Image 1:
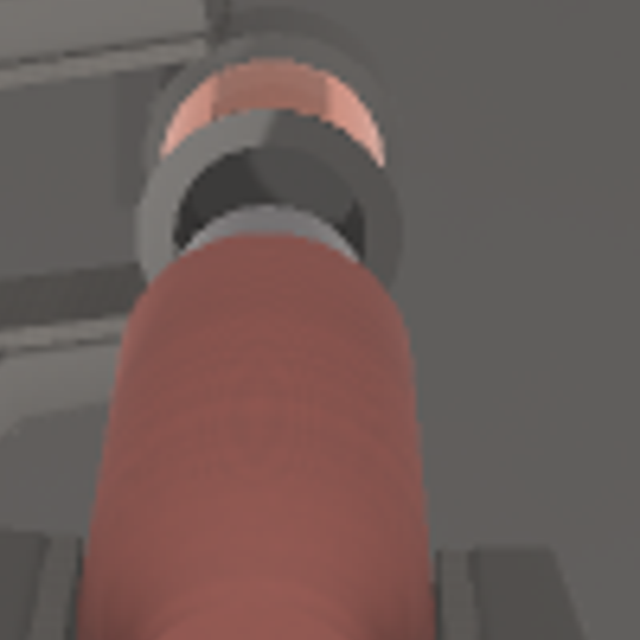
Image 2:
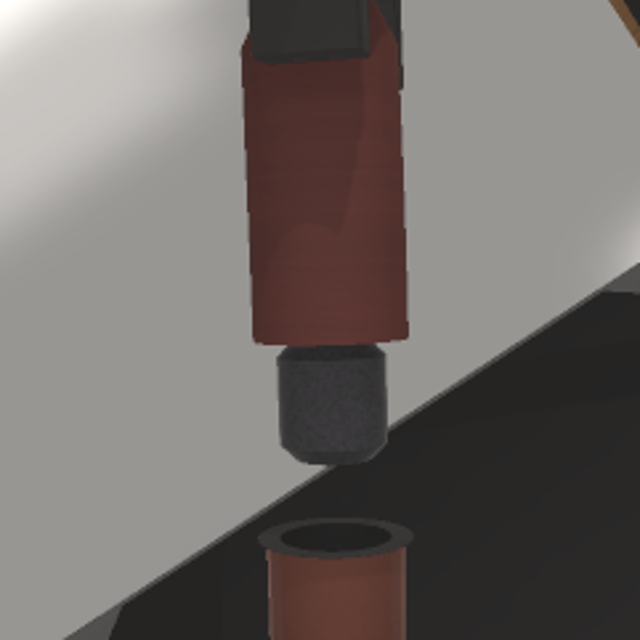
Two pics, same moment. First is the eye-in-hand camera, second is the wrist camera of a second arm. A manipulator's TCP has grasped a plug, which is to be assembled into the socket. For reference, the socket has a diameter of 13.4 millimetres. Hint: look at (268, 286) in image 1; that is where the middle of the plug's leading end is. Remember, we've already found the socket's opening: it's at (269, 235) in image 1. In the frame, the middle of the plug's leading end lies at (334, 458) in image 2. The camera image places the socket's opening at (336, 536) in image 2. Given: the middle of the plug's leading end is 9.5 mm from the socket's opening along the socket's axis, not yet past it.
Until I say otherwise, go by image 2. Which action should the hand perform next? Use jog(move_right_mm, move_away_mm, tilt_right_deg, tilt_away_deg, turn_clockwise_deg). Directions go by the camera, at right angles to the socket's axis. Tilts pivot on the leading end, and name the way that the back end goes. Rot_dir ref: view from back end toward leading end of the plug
jog(0.0, -0.1, 0, 0, 0)
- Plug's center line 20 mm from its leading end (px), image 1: (264, 409)
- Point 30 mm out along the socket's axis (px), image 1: (261, 414)
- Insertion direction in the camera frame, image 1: [0.09, -0.34, 0.94]
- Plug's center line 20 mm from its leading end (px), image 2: (329, 287)
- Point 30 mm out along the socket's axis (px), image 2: (329, 283)
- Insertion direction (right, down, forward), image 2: [0.04, 0.97, 0.23]
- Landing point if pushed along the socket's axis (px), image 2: (336, 536)
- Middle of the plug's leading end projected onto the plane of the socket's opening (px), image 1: (270, 235)
